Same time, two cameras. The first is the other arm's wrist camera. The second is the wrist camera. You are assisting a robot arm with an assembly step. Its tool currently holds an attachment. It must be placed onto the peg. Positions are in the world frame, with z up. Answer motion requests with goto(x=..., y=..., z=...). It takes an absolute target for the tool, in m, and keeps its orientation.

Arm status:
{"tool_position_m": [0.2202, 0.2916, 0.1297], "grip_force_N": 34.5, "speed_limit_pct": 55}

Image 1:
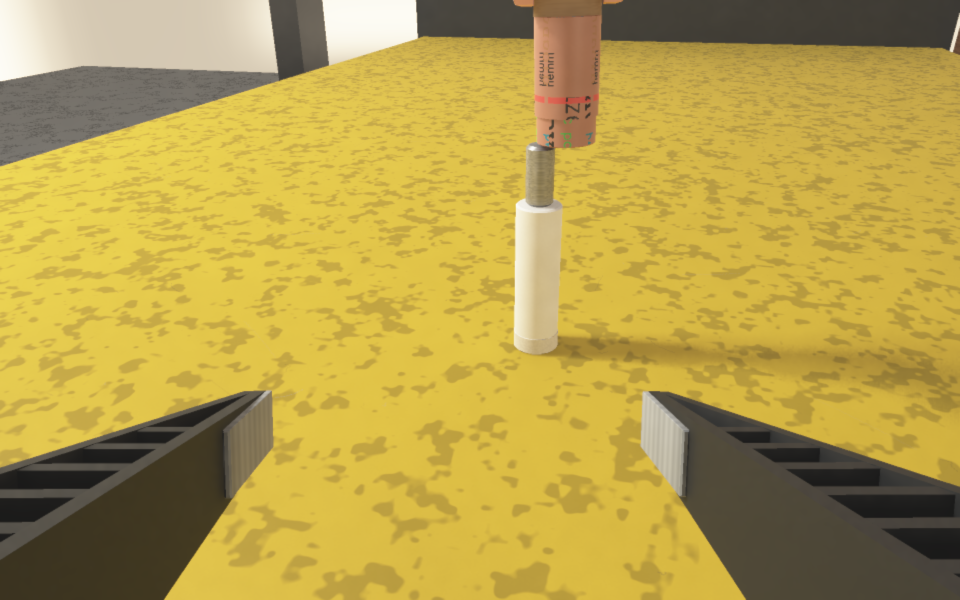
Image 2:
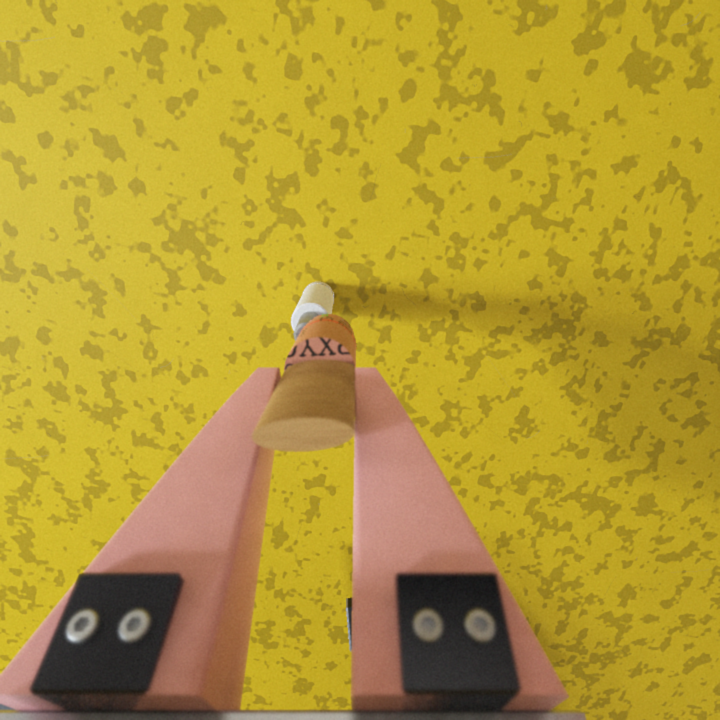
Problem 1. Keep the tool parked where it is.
goto(x=0.2202, y=0.2916, z=0.1297)
